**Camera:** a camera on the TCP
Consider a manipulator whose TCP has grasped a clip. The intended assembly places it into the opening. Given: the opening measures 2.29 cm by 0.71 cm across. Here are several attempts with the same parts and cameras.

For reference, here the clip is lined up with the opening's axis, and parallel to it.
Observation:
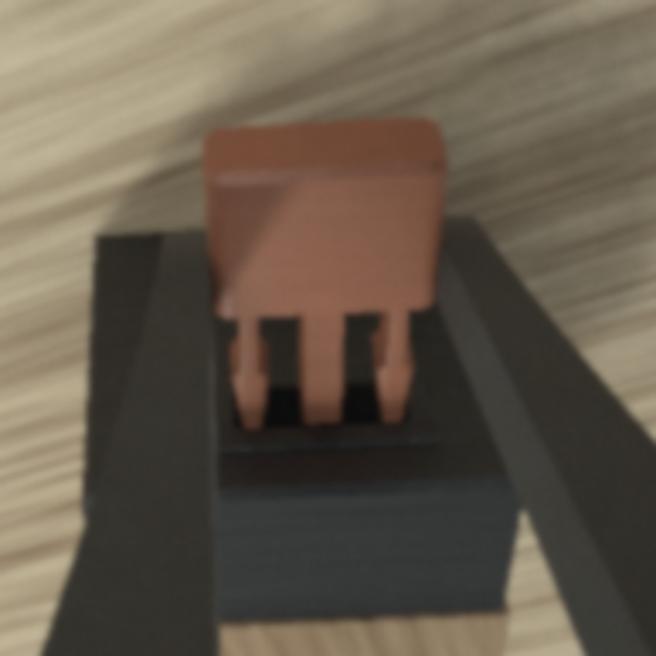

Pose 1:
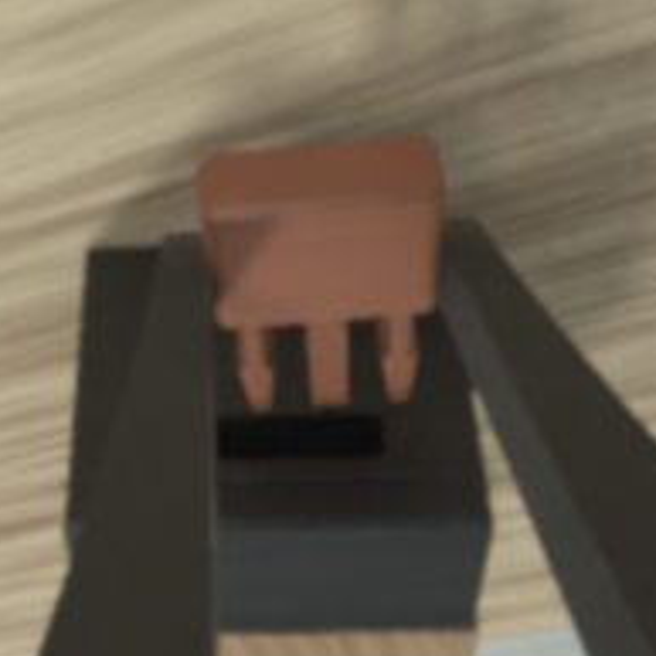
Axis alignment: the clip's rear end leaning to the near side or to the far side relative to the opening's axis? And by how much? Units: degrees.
4.5° to the near side
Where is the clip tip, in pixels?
[328, 384]
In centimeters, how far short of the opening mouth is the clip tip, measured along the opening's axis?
0.6 cm

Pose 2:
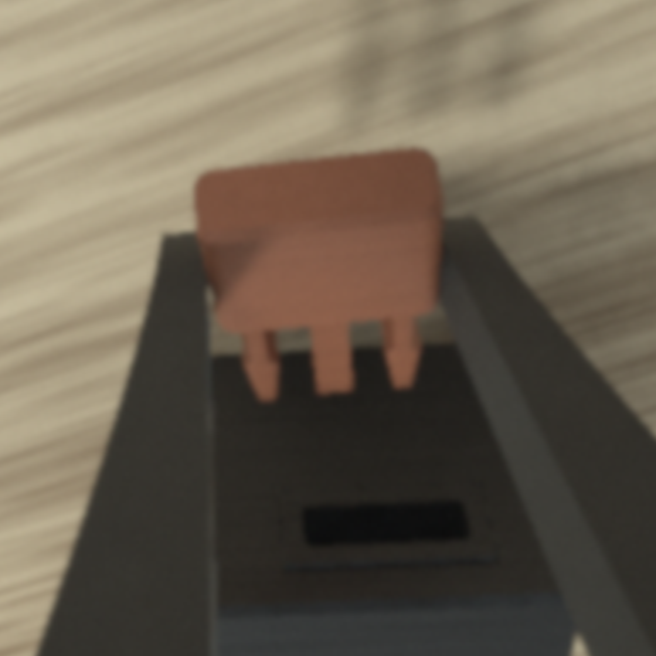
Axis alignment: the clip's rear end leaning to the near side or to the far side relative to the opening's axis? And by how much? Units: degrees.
18.9° to the near side
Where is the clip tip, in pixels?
[332, 370]
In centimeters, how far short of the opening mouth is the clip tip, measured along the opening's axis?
2.2 cm

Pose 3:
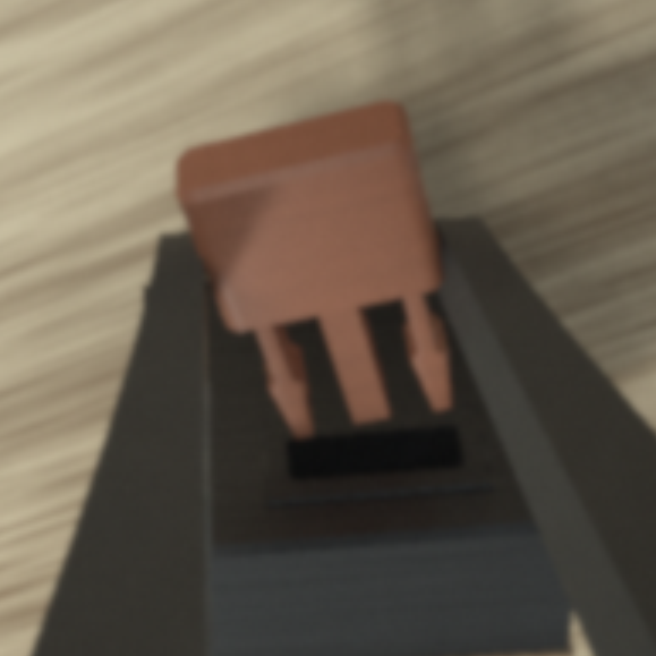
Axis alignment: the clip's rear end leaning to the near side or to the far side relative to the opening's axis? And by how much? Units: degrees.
0.6° to the far side
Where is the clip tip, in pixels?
[370, 402]
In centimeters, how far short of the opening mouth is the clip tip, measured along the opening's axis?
0.7 cm

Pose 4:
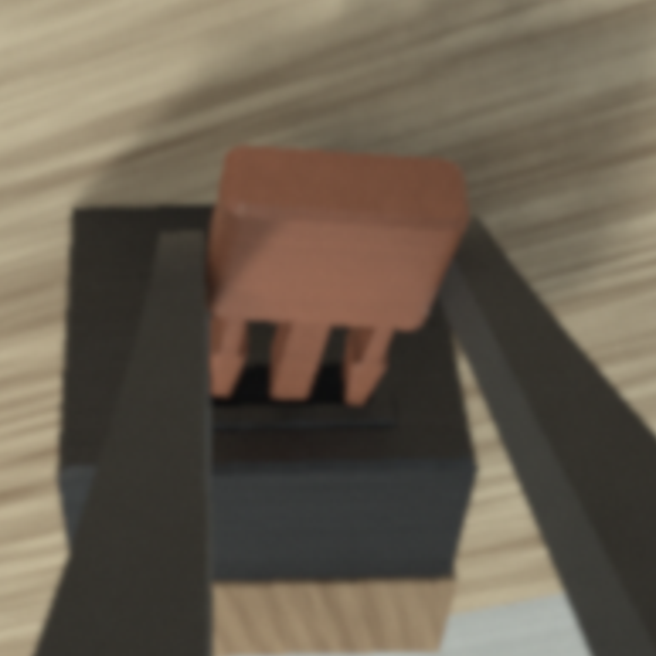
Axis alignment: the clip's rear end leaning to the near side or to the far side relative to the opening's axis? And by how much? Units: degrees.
8.0° to the near side
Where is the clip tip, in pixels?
[287, 376]
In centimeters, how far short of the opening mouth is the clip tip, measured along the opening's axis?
0.4 cm
